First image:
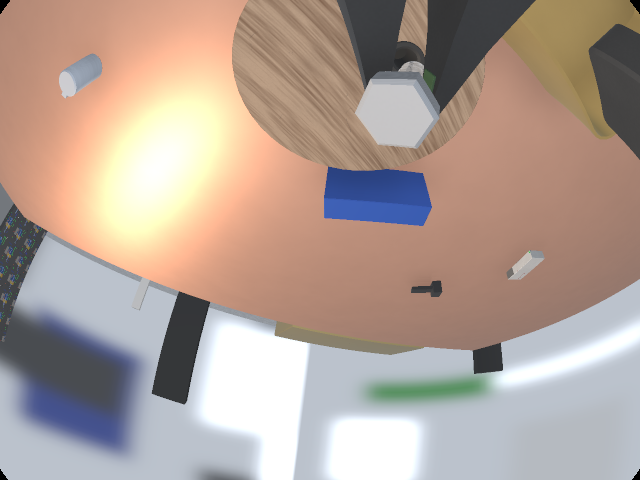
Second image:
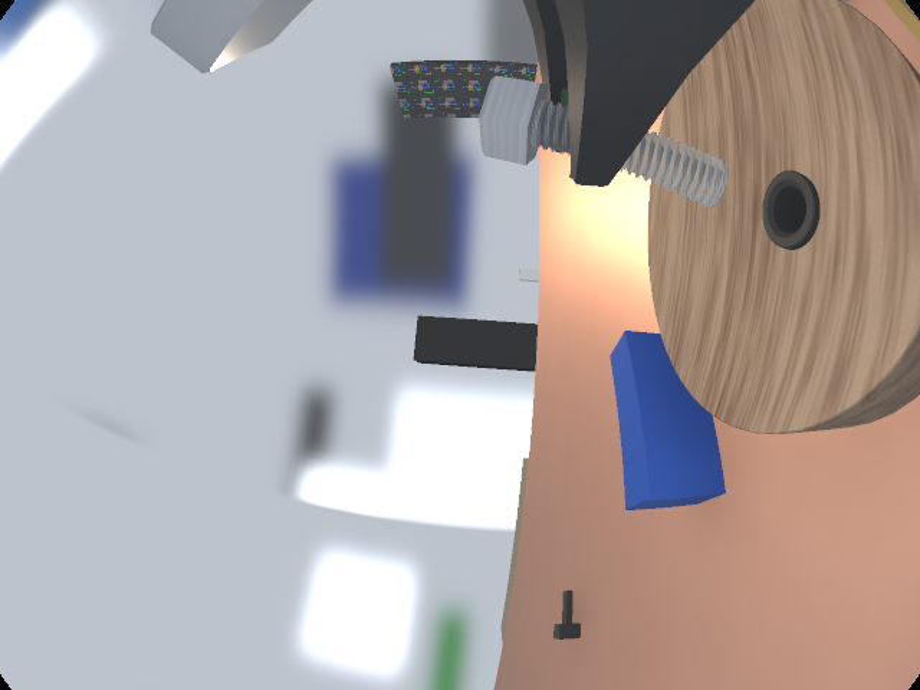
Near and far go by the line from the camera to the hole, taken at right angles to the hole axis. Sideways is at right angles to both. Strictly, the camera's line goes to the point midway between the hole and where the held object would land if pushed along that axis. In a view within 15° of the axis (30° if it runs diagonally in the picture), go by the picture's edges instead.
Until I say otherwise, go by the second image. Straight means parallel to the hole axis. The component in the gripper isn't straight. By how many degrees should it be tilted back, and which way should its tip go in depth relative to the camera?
16°, tip away from the camera
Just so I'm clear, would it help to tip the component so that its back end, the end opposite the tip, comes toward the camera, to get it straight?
Yes
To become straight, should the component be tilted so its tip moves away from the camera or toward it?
It should be tilted so its tip moves away from the camera.
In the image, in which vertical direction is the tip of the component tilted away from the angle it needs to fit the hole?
Down
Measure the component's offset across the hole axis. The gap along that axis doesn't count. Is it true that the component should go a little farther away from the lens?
No
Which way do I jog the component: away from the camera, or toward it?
toward
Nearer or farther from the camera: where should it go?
nearer
